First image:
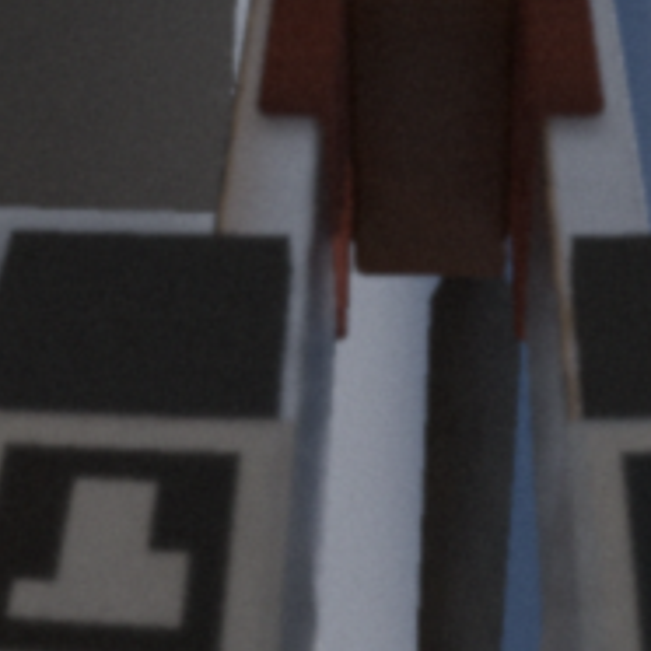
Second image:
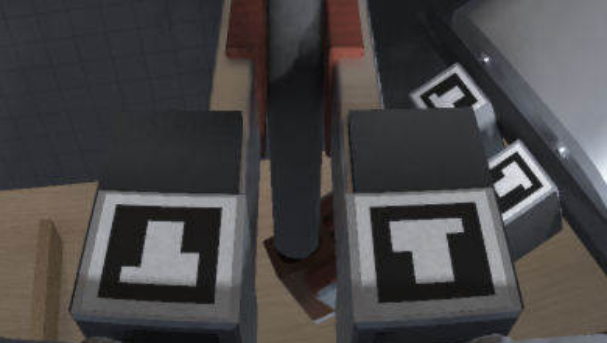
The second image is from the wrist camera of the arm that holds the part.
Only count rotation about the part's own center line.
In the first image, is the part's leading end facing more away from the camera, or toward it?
Toward
